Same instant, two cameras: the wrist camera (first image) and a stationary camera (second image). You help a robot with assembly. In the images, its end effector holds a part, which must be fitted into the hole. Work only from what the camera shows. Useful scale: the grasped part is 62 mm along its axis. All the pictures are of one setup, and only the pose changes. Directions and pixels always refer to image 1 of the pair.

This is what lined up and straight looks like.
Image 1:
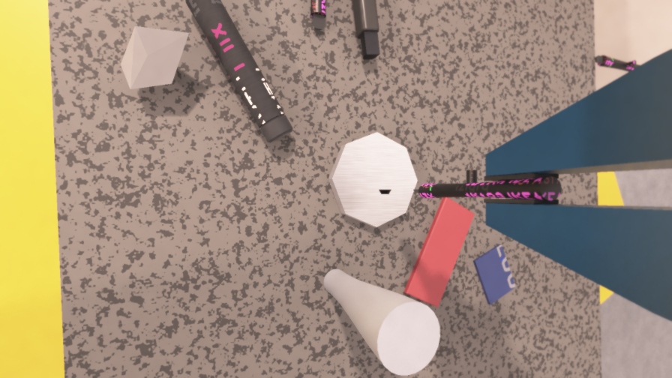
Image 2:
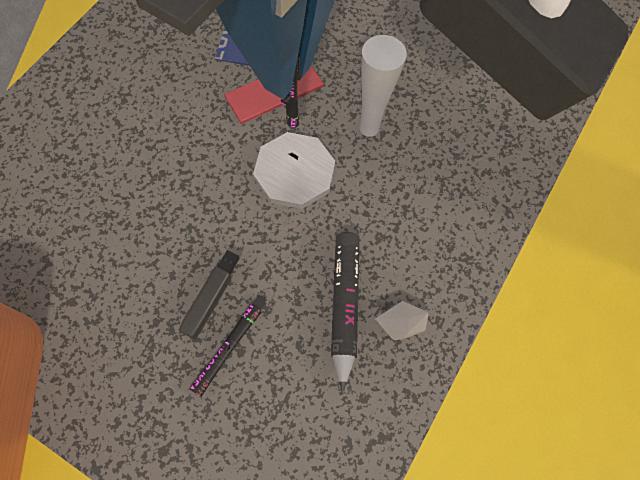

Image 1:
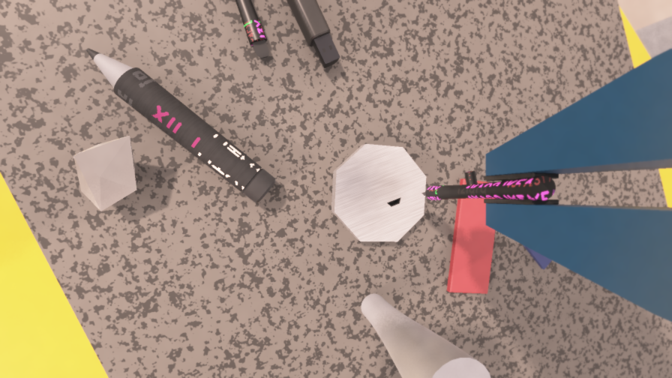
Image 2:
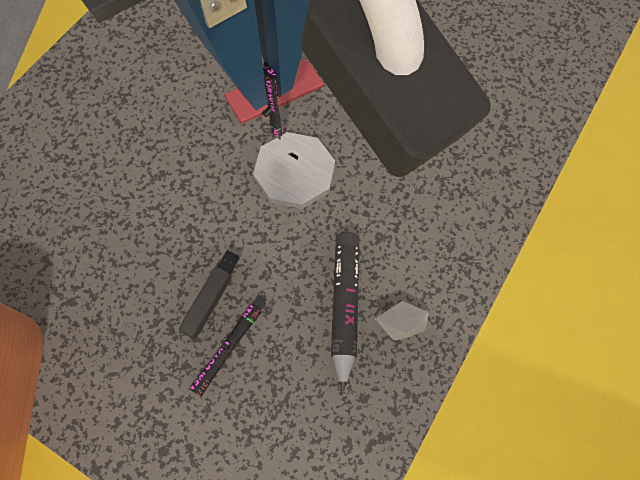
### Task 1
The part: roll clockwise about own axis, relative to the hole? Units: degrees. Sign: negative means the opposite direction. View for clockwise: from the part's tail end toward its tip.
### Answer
8
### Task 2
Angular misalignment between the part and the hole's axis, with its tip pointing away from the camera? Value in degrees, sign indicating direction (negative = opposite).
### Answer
1
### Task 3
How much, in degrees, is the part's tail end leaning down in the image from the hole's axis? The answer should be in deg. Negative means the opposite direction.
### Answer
-3
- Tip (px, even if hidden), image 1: (425, 193)
